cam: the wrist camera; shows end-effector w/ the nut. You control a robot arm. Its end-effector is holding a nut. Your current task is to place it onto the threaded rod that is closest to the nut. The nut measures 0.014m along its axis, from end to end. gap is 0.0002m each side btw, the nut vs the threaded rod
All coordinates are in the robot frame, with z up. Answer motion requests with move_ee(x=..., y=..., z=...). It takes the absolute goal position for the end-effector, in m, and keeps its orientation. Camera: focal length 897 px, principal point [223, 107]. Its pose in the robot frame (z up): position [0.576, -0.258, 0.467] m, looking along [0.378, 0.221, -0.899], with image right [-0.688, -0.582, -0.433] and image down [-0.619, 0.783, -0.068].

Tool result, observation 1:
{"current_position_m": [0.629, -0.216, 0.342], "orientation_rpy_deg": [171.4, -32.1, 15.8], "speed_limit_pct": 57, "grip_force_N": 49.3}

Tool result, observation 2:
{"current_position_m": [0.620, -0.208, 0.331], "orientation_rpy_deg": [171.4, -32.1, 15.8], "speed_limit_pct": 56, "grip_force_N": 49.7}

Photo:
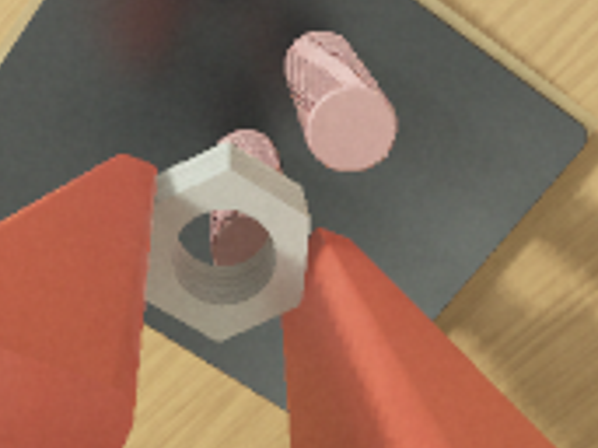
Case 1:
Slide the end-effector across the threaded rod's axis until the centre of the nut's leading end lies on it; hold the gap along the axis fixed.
move_ee(x=0.612, y=-0.205, z=0.326)
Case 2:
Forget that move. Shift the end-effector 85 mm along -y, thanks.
move_ee(x=0.620, y=-0.293, z=0.331)
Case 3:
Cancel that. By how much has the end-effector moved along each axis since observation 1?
[-0.009, 0.008, -0.011]
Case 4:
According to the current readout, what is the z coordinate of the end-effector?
0.331
